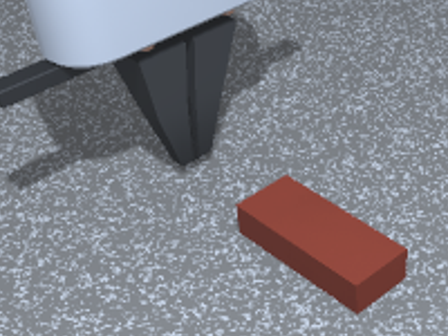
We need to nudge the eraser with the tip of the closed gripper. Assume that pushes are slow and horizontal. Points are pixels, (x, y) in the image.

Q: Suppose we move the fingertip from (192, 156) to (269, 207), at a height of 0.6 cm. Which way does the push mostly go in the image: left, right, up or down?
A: right

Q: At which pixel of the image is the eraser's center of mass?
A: (319, 240)

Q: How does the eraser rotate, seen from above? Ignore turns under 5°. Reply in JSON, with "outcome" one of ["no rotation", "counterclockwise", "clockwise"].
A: {"outcome": "no rotation"}
